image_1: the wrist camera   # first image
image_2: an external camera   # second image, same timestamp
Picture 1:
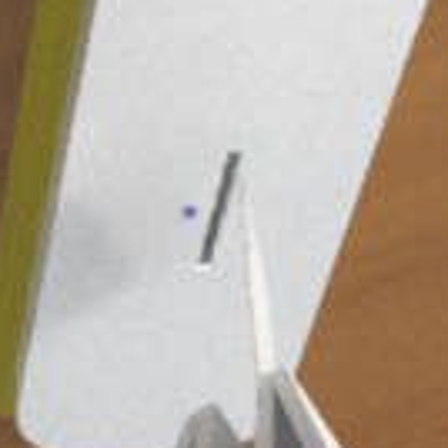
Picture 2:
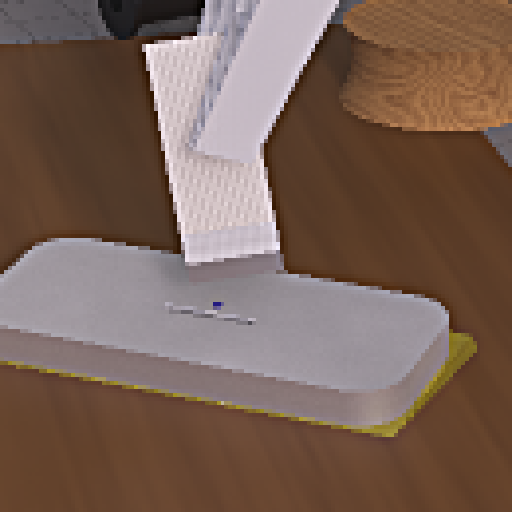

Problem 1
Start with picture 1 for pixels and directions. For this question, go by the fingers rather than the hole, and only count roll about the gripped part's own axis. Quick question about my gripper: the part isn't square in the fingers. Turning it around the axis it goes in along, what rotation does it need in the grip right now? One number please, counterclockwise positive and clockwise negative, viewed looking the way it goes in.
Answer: 19°
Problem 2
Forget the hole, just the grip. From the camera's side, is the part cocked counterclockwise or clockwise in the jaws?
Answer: clockwise
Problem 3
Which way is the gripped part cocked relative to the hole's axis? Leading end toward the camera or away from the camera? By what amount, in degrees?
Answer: Toward, 7°
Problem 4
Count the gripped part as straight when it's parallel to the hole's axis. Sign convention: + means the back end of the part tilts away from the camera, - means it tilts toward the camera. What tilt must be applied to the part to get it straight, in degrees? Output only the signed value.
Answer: -7
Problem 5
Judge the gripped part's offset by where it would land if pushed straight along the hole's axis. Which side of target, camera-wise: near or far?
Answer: Near.
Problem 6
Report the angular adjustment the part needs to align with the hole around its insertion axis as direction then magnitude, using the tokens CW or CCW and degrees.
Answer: CW 23
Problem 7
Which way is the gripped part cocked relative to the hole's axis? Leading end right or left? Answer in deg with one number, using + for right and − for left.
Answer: 9
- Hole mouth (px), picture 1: (219, 211)
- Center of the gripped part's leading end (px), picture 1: (250, 224)
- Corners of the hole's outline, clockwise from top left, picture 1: (229, 152), (242, 153), (209, 266), (197, 266)
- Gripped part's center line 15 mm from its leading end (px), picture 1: (261, 337)
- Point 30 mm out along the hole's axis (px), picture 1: (273, 405)
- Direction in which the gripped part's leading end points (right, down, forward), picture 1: [-0.06, -0.63, 0.77]
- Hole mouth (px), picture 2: (208, 314)
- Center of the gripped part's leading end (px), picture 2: (236, 276)
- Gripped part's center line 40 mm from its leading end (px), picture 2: (199, 79)
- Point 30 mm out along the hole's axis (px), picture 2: (199, 178)
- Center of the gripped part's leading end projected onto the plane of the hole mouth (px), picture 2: (239, 320)
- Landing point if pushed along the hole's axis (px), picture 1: (233, 169)
